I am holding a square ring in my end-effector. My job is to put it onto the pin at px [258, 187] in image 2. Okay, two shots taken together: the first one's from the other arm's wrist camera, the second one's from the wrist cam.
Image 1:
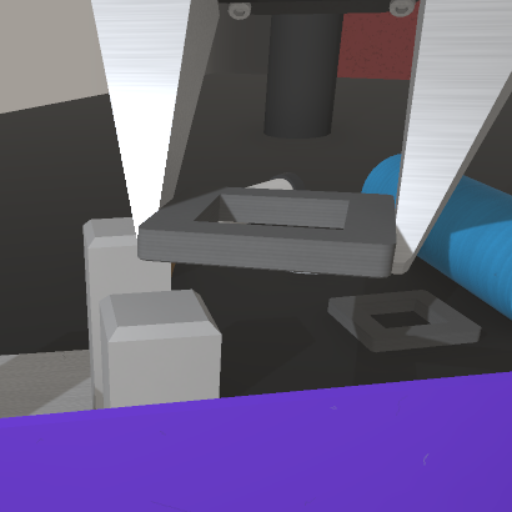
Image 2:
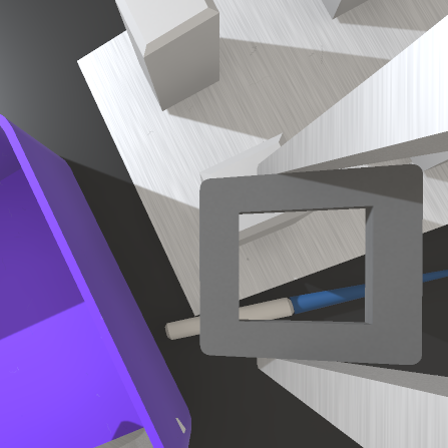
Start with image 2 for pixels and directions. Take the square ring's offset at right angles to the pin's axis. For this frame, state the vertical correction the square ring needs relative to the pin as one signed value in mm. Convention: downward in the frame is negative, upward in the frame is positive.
+19.8 mm

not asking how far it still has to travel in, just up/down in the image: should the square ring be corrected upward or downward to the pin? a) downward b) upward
b

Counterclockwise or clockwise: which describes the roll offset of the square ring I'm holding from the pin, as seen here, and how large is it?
Clockwise, 23.1°.

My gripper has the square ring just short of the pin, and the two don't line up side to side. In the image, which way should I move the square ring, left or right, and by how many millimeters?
Left, 7.3 mm

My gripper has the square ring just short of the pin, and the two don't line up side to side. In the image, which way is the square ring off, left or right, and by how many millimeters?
Right, 7.3 mm

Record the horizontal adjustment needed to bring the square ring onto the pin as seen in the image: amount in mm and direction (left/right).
7.3 mm left

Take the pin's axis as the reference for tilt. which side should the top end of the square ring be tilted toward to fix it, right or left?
left

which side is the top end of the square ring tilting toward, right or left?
right
